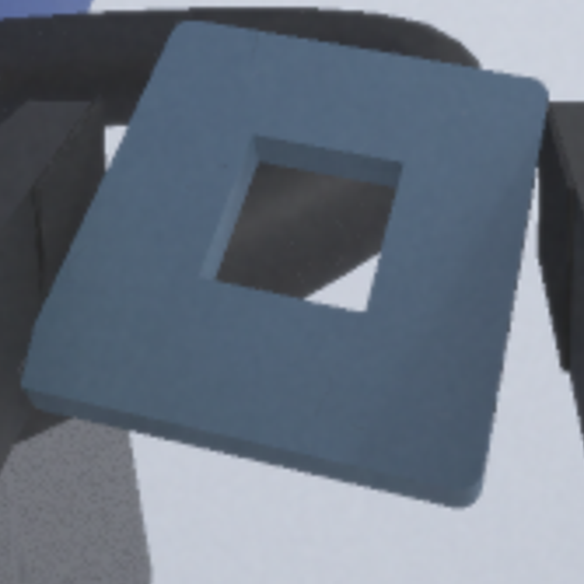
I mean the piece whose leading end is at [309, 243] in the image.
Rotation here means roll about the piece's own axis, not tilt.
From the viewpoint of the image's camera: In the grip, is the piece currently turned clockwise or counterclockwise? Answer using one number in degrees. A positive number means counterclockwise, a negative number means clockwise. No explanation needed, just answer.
-12.9
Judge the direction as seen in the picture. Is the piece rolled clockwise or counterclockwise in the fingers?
clockwise
